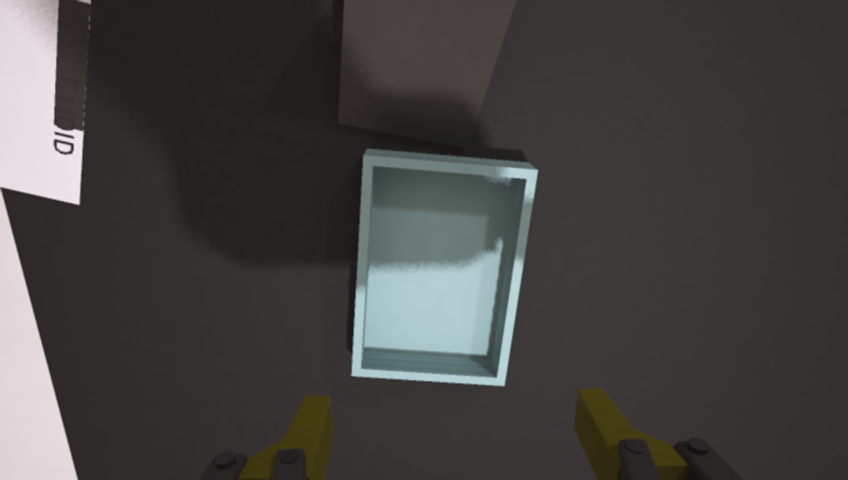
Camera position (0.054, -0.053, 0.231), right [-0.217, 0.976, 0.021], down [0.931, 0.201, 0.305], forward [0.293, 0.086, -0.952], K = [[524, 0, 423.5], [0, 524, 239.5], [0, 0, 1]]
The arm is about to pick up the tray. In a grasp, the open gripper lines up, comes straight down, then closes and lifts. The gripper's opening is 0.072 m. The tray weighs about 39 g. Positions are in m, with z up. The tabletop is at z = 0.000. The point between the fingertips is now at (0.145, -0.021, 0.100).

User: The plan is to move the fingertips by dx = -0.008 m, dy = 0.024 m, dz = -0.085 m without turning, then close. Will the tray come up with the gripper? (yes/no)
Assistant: yes
